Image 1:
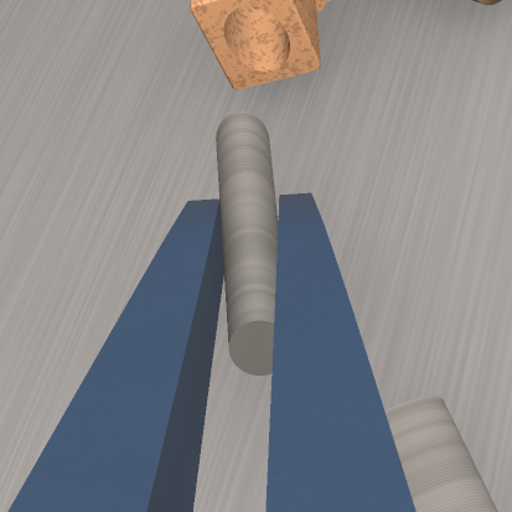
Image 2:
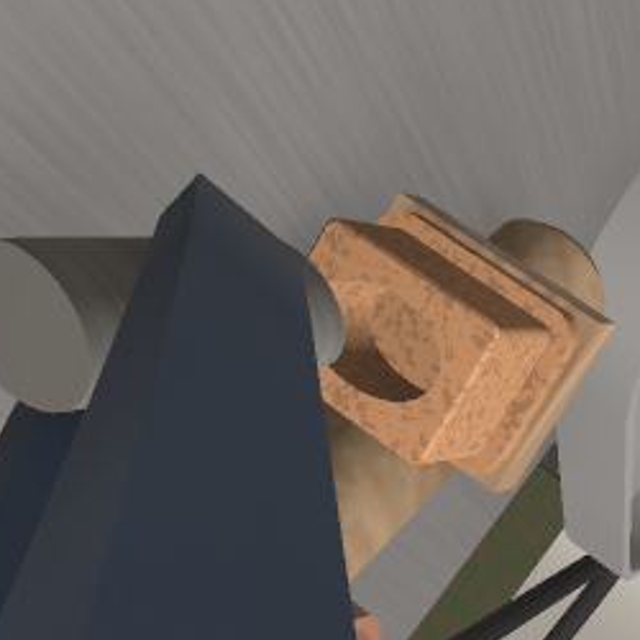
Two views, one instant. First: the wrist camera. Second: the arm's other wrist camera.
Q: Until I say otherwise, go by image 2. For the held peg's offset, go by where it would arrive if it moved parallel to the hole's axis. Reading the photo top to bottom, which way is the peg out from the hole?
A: Toward the top

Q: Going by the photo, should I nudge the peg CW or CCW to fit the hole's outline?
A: Nudge it 14.9° CCW.

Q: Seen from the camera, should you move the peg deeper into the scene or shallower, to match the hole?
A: Deeper

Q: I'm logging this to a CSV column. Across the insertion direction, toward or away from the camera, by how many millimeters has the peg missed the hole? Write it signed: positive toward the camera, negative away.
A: 0.8

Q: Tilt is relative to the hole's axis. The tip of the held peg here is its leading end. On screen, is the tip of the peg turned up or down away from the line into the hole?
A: up

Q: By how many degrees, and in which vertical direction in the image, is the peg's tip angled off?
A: 3.7° up

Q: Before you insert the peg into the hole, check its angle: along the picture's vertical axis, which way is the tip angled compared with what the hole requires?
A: Up
